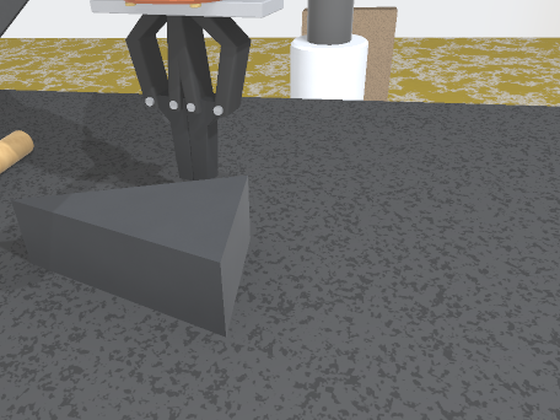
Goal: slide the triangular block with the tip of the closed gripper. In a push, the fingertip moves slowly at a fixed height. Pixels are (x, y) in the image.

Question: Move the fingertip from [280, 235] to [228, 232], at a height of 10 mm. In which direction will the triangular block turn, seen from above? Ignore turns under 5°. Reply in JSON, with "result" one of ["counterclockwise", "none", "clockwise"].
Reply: {"result": "counterclockwise"}
